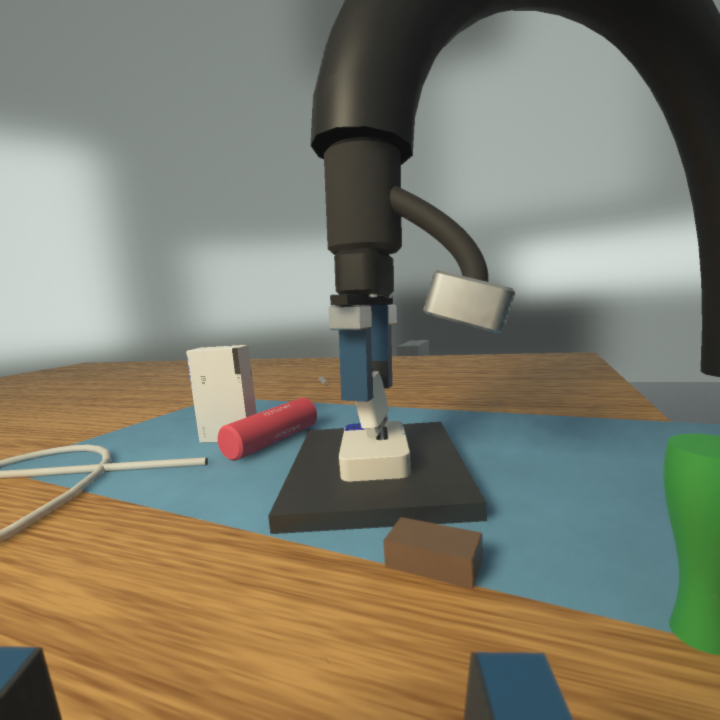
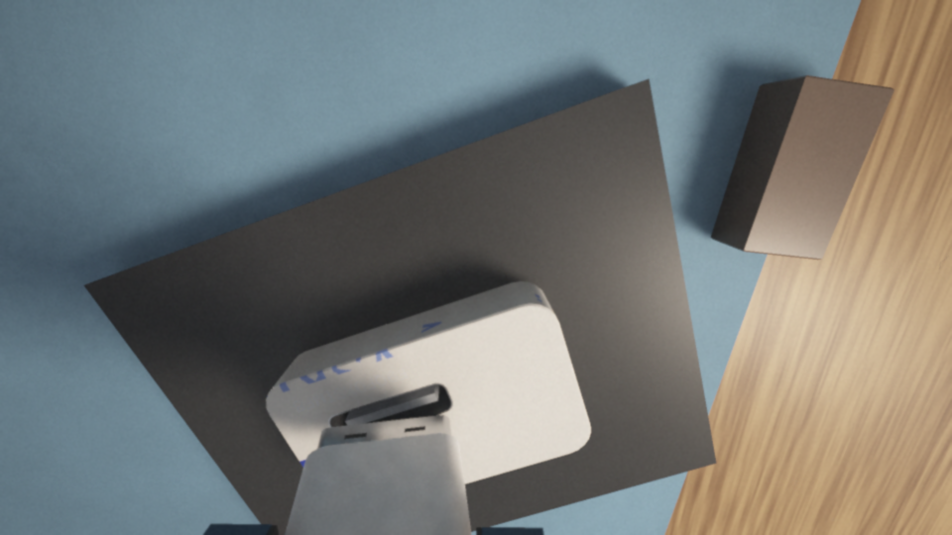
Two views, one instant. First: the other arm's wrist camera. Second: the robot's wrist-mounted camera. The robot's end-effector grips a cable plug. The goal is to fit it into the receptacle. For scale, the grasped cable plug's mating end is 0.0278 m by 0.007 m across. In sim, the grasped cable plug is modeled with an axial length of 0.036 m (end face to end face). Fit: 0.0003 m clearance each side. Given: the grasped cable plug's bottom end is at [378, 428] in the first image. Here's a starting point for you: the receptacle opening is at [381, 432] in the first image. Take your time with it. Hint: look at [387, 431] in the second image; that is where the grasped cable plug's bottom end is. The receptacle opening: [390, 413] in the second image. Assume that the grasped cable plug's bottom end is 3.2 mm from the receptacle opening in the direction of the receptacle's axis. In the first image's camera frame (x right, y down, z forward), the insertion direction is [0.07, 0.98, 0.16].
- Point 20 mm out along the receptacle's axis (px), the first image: [379, 404]
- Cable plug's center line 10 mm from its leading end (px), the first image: [374, 414]

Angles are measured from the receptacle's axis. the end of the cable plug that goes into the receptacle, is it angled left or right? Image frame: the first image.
right
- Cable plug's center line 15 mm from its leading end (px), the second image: [383, 497]
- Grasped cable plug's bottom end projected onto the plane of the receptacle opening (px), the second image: [390, 421]

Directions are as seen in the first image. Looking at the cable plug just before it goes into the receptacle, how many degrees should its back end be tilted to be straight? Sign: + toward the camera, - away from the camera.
-4°

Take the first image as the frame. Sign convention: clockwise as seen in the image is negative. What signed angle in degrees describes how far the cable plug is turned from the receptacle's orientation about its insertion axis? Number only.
-20

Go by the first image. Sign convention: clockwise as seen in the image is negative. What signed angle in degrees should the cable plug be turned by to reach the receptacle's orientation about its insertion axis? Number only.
20
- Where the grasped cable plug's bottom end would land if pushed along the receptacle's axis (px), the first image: [378, 432]

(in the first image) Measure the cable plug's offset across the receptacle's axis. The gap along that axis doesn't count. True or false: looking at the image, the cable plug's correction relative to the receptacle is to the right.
True

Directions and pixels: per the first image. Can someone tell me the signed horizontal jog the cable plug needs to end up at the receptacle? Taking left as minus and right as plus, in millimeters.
+2 mm

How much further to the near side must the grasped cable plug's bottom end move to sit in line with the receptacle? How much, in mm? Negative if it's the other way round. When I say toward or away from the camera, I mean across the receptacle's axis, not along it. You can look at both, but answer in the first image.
1

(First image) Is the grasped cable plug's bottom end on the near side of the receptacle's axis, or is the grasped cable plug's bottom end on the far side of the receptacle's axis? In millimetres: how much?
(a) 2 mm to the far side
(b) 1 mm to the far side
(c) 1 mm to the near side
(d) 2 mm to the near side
b
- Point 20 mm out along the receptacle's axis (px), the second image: [369, 490]
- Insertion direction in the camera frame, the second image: [-0.03, -0.32, 0.95]
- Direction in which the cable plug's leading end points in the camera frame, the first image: [0.24, 0.94, 0.23]

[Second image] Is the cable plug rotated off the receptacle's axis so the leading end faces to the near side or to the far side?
Near side

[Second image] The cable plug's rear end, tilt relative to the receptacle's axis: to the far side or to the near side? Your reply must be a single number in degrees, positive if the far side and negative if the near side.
5
